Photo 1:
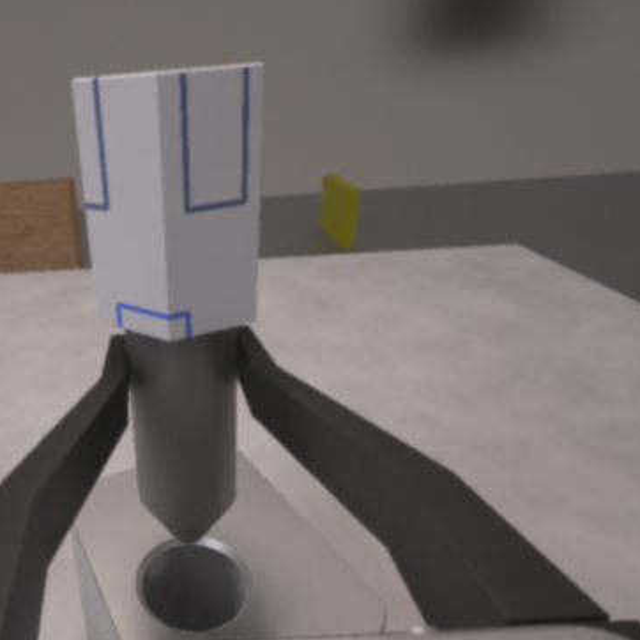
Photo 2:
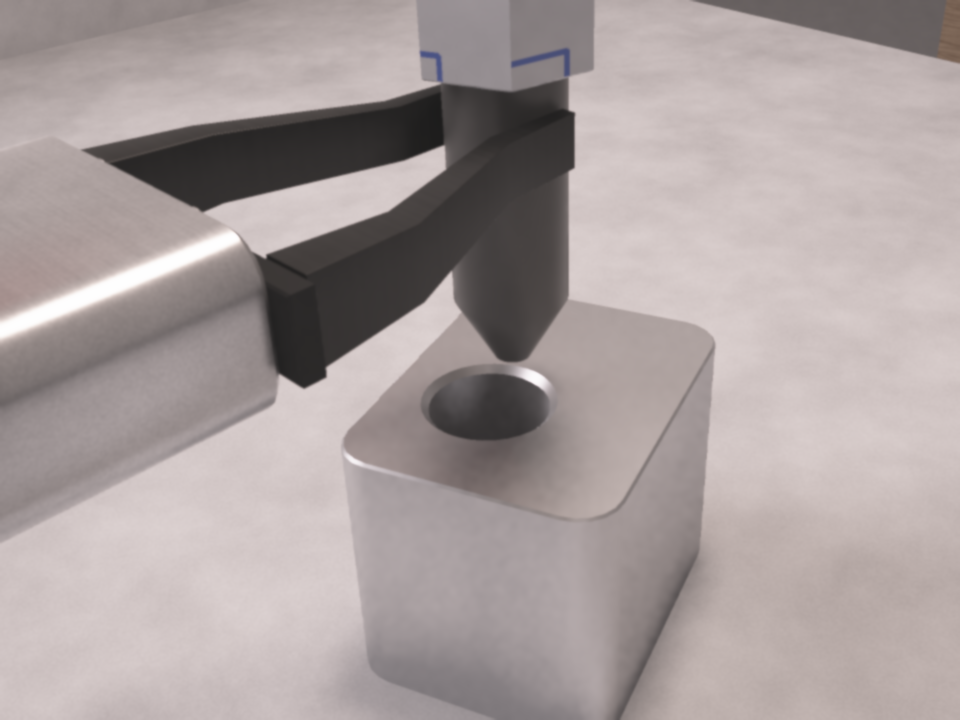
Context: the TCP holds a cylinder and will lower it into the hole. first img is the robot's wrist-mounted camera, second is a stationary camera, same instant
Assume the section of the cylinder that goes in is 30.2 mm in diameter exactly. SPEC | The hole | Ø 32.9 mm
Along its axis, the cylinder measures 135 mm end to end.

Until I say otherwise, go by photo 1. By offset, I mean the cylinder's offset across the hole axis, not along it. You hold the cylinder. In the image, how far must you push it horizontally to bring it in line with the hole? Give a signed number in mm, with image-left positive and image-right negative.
-0.9 mm
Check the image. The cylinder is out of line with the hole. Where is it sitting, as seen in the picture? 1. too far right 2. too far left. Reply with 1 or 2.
2
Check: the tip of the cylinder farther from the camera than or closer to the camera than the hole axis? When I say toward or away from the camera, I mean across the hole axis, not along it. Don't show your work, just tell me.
Farther
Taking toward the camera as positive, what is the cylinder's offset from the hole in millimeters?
-9.6 mm
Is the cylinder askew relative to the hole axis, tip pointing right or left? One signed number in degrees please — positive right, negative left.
0
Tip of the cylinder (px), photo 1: (188, 532)
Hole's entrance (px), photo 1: (193, 579)
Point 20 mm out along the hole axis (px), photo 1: (191, 532)
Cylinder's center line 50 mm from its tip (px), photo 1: (183, 401)
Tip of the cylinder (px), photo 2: (512, 352)
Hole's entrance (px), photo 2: (489, 400)
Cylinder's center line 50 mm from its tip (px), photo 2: (507, 180)
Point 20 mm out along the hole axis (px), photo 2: (486, 336)
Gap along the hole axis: 10.5 mm
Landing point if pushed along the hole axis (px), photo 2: (513, 385)
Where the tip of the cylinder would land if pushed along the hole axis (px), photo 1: (189, 555)
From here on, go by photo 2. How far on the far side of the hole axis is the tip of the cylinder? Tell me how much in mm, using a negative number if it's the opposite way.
6.7
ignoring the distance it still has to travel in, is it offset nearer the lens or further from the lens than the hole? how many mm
further from the lens, 6.7 mm
